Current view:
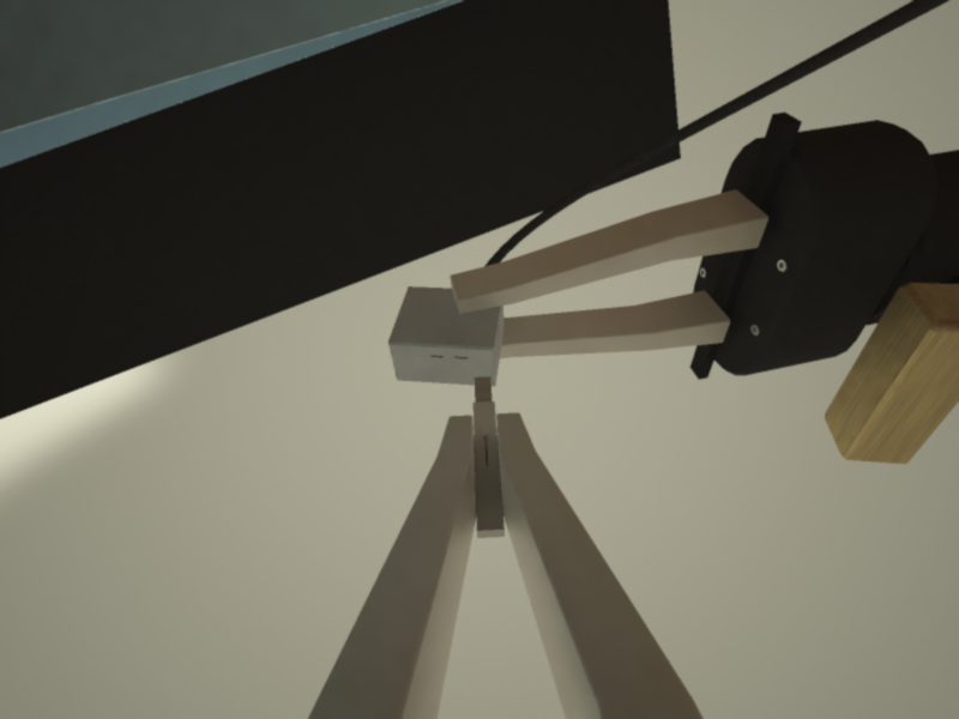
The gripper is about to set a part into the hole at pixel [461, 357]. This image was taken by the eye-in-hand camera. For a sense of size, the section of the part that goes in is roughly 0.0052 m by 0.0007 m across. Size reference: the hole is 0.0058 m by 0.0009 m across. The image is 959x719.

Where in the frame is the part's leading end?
(482, 377)

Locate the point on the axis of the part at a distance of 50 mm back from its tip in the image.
(489, 509)

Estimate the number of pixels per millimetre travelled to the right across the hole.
2.7

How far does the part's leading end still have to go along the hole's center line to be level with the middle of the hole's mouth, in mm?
24 mm

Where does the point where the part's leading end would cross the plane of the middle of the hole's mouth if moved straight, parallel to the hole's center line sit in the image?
(491, 326)

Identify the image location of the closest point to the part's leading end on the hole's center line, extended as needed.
(450, 407)

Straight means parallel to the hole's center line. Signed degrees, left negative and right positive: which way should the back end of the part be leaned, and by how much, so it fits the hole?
-8°

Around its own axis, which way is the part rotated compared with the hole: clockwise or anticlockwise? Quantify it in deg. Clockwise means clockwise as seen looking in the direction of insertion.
Hard to tell from this view: probably between 17 deg clockwise and 12 deg anticlockwise. A closer look or another angle would help.

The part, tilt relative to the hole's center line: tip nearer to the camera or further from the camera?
Further

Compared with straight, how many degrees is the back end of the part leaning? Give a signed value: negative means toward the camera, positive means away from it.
-8°

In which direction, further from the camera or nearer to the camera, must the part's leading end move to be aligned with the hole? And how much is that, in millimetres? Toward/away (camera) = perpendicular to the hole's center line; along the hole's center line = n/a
Further, 18 mm

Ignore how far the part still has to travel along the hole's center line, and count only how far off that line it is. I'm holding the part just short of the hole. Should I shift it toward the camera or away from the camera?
I should shift it away from the camera.
